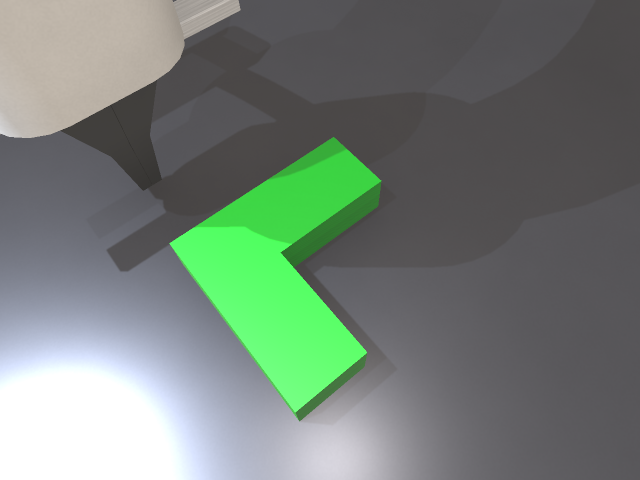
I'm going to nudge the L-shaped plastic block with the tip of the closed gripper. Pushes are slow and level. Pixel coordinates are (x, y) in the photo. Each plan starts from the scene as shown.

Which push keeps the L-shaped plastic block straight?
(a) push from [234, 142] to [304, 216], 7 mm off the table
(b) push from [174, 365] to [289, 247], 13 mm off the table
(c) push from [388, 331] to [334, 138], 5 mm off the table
(b)

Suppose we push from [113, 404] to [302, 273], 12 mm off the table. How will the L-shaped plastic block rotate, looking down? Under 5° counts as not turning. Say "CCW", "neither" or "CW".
CCW

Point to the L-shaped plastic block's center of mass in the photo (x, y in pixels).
[284, 262]

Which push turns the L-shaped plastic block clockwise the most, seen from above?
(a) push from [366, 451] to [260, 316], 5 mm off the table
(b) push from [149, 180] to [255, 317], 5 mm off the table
(a)

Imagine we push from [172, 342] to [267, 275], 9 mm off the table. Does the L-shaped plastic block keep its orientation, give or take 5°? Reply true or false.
true

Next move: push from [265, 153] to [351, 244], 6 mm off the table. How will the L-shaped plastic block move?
It slides, and turns clockwise by about 35° (seen from above).

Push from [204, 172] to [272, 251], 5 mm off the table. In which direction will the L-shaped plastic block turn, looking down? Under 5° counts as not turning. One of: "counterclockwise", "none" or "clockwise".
none

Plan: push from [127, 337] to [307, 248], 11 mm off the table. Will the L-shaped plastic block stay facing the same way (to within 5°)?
Yes.

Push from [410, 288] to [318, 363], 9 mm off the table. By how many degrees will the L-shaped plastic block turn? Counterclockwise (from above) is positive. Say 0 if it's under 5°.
-18

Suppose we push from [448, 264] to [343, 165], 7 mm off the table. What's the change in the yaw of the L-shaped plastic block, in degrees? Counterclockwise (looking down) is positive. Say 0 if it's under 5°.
24

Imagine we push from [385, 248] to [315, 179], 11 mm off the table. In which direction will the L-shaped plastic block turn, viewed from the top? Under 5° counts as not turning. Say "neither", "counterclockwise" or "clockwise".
counterclockwise

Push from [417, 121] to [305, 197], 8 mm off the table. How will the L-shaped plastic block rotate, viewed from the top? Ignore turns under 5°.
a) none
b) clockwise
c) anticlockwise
c
